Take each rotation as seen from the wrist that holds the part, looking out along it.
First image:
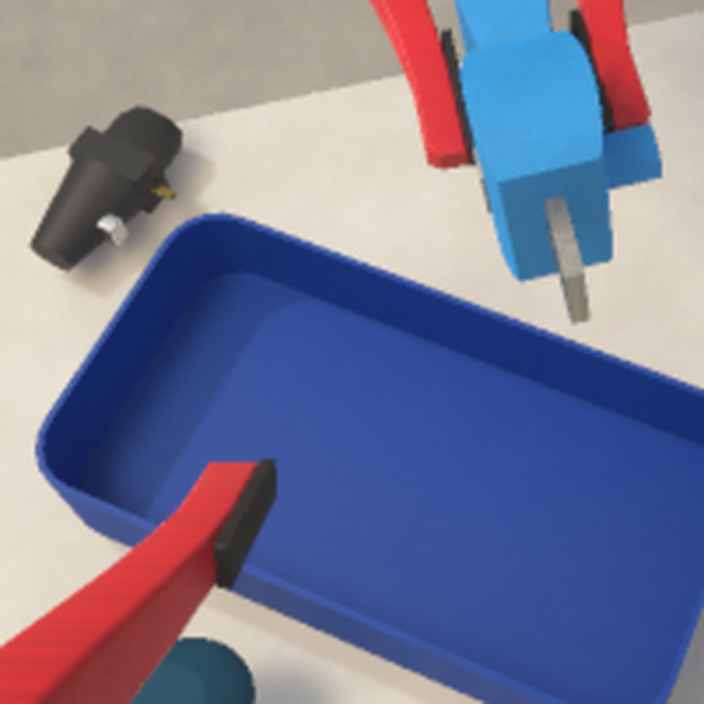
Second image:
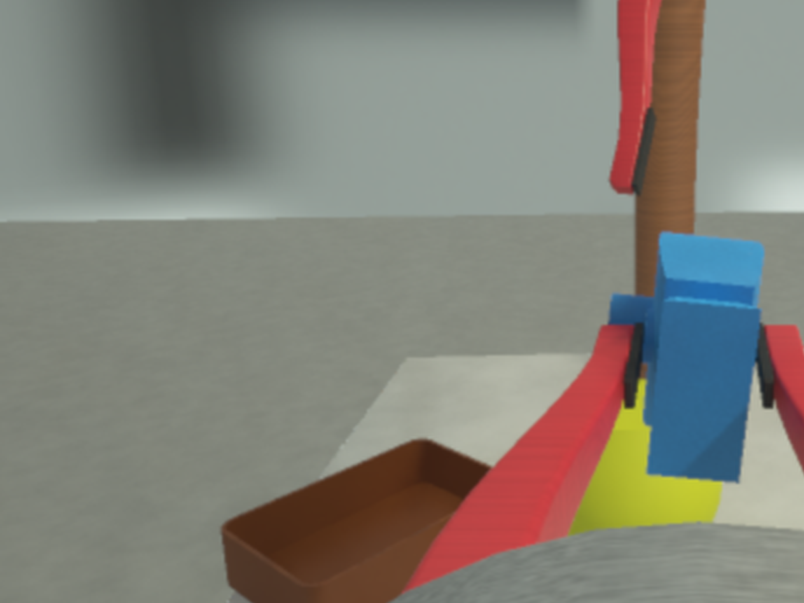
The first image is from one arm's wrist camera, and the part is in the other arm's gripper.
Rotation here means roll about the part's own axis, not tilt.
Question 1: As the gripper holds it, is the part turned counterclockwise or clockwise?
clockwise
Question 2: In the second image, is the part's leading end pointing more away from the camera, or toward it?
away
